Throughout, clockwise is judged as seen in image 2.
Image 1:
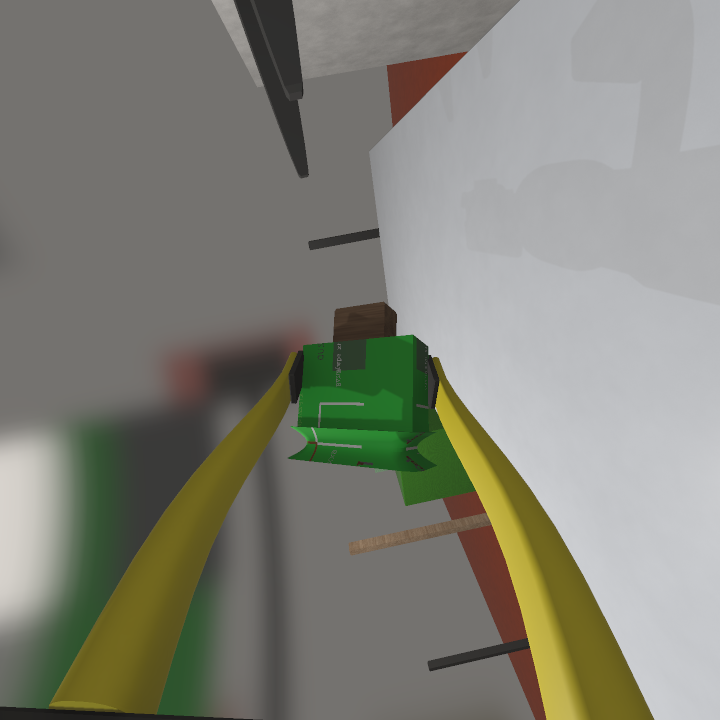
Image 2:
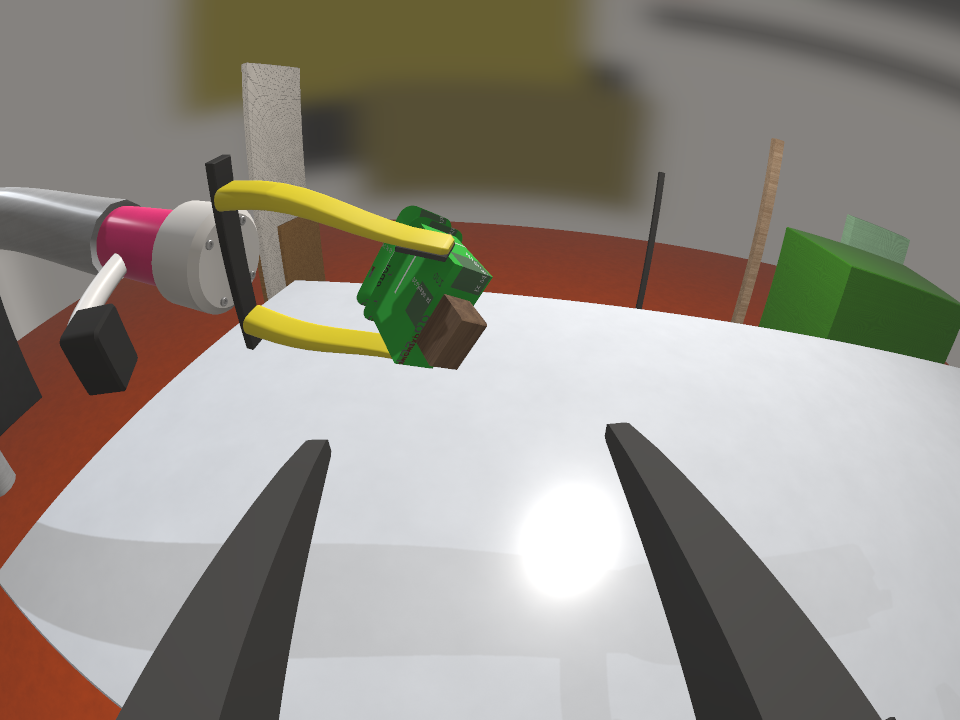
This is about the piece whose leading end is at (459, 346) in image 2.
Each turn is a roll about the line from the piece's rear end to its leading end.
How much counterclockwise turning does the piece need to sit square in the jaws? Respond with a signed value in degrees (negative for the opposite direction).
27

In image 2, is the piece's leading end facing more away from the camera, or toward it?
toward
